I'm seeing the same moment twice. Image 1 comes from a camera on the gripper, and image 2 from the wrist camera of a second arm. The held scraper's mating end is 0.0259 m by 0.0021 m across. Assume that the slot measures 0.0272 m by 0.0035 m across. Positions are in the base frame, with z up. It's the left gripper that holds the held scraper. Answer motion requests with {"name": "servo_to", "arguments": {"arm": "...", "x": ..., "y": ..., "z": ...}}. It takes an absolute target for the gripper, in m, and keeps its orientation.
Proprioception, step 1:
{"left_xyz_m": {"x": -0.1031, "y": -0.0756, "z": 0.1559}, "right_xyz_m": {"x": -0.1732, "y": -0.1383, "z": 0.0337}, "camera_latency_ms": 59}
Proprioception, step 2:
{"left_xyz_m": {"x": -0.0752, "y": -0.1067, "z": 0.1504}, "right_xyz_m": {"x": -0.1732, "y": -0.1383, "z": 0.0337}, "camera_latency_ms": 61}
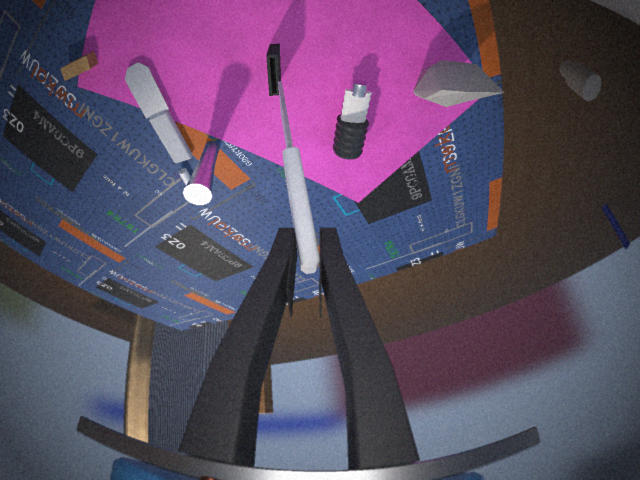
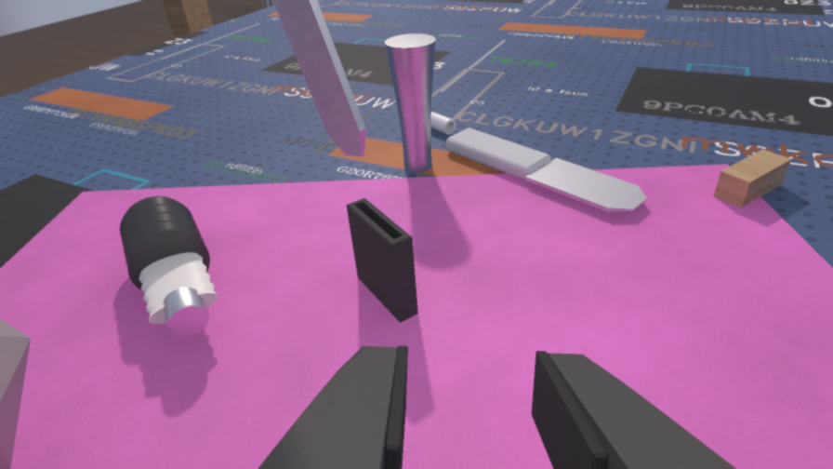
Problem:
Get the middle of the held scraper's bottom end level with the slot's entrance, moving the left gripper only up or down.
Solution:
{"name": "servo_to", "arguments": {"arm": "left", "x": -0.0752, "y": -0.1067, "z": 0.1248}}
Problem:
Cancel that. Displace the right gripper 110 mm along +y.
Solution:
{"name": "servo_to", "arguments": {"arm": "right", "x": -0.1732, "y": -0.0283, "z": 0.0337}}
